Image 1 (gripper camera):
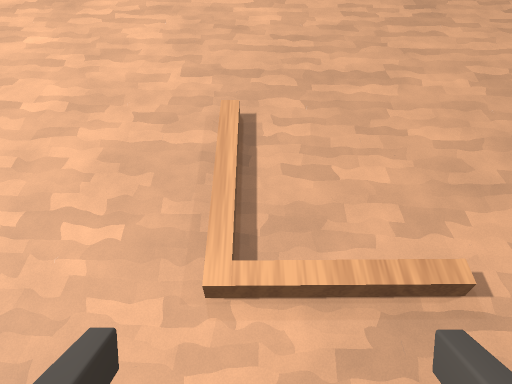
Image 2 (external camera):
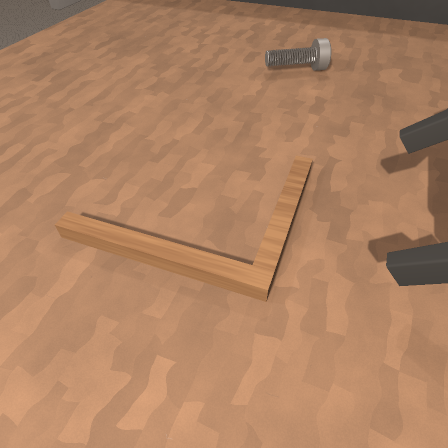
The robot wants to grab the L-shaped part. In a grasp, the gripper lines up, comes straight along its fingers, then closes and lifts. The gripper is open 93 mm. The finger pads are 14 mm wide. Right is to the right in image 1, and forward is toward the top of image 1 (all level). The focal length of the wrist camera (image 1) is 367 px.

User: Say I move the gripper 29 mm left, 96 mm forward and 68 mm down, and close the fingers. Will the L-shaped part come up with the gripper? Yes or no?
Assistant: Yes

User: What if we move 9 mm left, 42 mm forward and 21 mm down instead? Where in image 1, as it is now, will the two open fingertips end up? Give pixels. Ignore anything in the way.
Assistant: (135, 261) and (360, 262)

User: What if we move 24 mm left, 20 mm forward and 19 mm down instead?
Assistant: (80, 309) and (331, 310)
